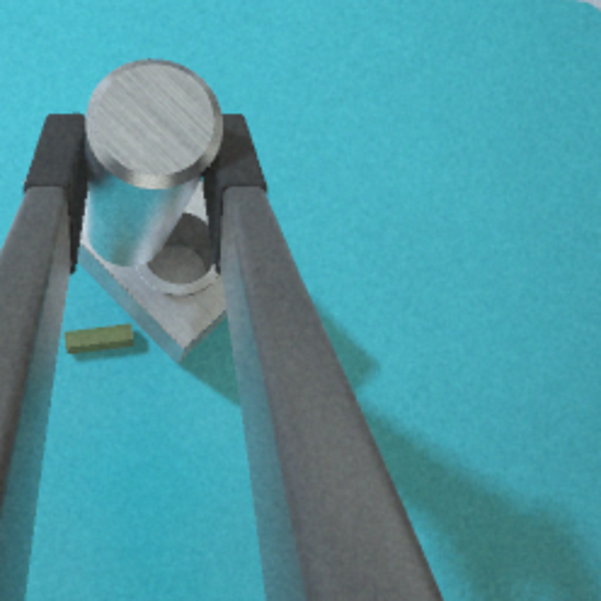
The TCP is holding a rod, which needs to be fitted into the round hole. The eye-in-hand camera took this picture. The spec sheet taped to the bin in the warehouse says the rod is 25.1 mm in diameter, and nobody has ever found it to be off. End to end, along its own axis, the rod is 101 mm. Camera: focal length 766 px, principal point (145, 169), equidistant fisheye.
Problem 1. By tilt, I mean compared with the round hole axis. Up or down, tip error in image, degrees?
Up 4°
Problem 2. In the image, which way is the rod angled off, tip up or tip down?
Tip up
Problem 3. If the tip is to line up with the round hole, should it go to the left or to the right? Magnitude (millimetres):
right, 18 mm
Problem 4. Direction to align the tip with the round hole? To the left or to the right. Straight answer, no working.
right
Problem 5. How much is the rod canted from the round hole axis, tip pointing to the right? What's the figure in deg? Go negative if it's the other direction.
-4
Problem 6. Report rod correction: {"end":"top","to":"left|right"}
{"end":"top","to":"left"}
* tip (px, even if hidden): (127, 227)
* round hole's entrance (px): (179, 247)
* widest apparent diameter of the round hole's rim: 75 px
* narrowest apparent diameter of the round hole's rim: 72 px
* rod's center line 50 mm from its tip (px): (137, 187)
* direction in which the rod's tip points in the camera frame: [-0.07, 0.26, 0.96]
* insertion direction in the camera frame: [0.00, 0.33, 0.94]
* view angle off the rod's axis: 11°
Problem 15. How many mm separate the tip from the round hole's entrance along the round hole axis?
Unclear from nearly end-on: about 17 to 45 mm. A side view would help.
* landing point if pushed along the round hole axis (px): (129, 251)
